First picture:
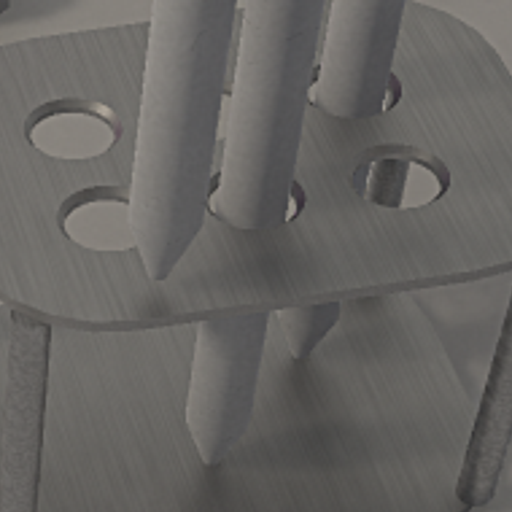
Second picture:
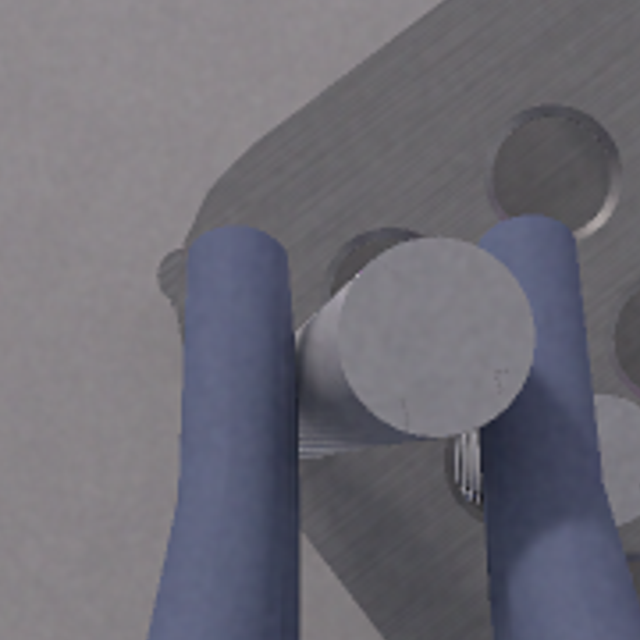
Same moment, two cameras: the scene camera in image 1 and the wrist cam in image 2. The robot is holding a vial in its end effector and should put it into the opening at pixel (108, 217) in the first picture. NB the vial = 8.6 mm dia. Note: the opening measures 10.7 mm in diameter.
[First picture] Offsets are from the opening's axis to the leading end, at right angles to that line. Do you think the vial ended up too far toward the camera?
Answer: Yes

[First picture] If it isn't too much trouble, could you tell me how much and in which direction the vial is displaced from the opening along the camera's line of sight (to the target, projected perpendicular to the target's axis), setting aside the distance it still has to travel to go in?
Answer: 12.3 mm toward the camera

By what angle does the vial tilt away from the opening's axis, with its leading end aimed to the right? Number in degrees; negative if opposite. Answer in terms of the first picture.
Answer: -1

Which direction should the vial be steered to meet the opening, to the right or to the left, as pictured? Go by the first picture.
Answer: It should be steered to the left.

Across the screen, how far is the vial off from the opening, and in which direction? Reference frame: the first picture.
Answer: 6.5 mm to the right

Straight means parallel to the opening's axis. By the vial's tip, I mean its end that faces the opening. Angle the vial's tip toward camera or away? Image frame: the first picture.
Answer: away

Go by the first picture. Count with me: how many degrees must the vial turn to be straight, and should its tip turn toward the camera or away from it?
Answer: 4 degrees, away from the camera.

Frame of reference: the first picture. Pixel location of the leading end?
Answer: [157, 275]

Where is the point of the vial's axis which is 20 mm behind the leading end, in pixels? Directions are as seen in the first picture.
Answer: [178, 125]

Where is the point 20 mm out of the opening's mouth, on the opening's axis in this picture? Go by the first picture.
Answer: [122, 77]

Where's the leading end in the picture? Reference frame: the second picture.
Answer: [281, 412]

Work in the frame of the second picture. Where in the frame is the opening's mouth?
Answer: [390, 298]

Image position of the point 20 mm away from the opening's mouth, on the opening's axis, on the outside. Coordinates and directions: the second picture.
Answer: [402, 279]

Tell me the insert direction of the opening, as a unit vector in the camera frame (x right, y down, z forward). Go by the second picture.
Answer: [-0.05, -0.03, 1.00]

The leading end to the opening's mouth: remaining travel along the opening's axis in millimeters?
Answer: 2.0 mm

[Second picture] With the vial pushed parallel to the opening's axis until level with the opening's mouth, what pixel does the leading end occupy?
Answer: [281, 412]

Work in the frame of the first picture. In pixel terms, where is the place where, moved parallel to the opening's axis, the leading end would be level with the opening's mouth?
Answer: [156, 288]
